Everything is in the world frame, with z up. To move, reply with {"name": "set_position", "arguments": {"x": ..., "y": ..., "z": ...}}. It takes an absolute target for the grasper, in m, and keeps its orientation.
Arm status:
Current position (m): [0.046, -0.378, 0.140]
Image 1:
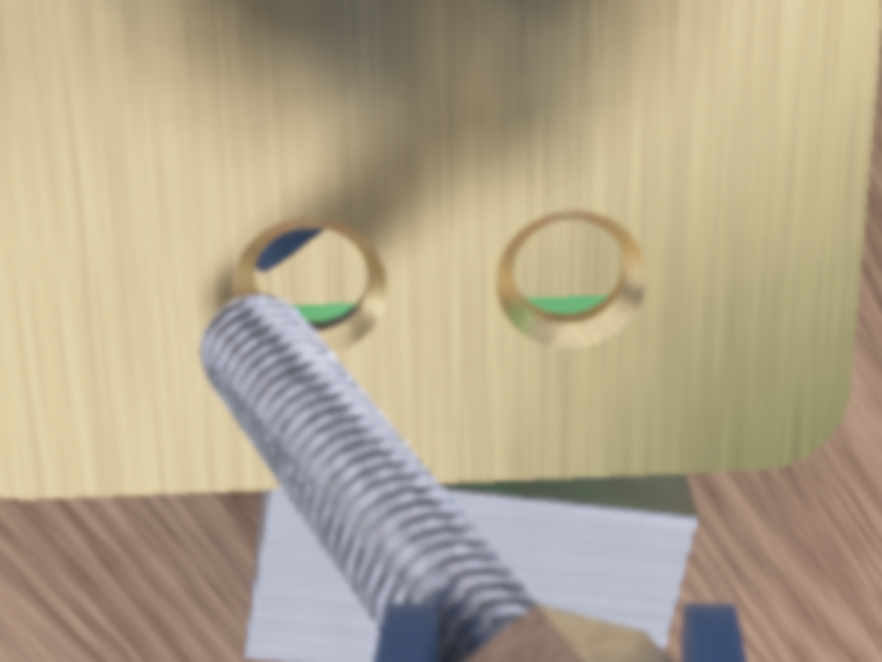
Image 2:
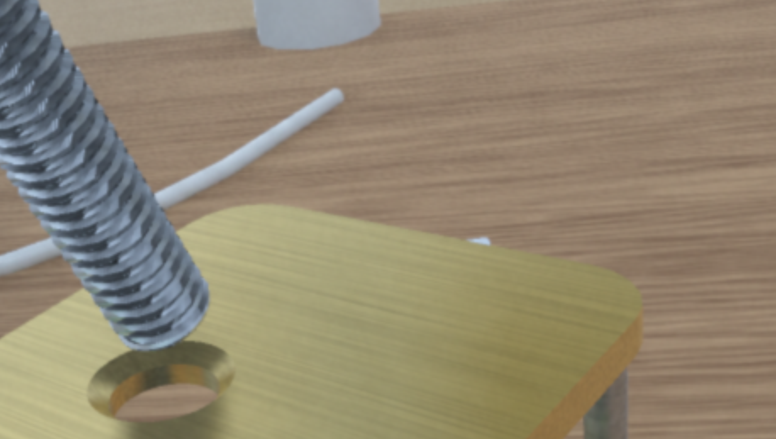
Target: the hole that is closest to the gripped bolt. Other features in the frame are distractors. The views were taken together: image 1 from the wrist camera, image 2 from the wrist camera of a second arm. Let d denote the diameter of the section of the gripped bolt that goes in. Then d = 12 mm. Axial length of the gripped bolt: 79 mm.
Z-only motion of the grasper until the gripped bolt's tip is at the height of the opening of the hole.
{"name": "set_position", "arguments": {"x": 0.046, "y": -0.378, "z": 0.136}}
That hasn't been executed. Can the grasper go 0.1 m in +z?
{"name": "set_position", "arguments": {"x": 0.046, "y": -0.378, "z": 0.240}}
